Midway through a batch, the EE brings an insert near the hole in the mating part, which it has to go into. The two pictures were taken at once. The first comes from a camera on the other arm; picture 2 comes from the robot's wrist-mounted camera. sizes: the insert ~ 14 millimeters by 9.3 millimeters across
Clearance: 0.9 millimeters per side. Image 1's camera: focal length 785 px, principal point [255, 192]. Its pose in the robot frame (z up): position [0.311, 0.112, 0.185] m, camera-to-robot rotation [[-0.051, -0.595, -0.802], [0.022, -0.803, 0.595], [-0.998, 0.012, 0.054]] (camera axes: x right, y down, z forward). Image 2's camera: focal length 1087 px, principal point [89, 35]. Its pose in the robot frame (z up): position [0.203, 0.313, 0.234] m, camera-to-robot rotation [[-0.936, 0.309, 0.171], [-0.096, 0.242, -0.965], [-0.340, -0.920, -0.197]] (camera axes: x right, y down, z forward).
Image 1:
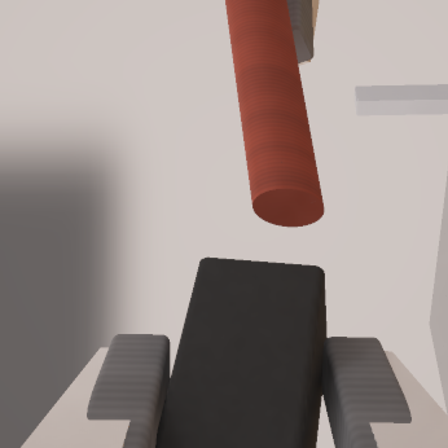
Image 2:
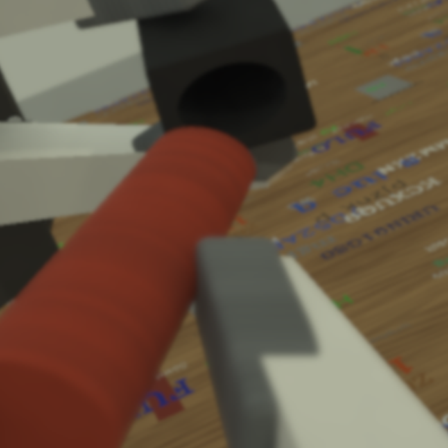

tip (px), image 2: [203, 162]
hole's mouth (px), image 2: [232, 100]
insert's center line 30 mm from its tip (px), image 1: [263, 44]
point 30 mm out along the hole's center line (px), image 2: [269, 202]

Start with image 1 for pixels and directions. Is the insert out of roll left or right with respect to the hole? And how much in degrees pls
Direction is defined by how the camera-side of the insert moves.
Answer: left, 25 degrees
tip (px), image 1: [289, 208]

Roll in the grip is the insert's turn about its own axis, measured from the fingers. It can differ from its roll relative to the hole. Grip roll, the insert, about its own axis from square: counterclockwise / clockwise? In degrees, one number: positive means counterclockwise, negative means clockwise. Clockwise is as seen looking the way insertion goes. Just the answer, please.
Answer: -8
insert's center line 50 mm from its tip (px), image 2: [96, 318]
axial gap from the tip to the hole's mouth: 12.4 mm

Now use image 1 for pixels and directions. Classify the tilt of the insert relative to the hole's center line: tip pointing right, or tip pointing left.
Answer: right
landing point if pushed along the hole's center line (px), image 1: [276, 280]
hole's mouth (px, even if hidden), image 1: [267, 304]

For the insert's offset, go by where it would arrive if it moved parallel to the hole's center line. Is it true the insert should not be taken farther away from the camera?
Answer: No
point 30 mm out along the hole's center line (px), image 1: [294, 150]

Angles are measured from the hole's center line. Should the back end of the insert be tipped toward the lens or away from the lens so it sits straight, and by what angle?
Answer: Away from the lens, 12°

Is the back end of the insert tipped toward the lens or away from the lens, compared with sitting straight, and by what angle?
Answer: Toward the lens, 12°
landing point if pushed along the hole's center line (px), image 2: [193, 123]

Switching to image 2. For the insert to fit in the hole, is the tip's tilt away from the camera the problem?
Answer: Yes

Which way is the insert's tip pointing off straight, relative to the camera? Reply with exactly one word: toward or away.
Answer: away
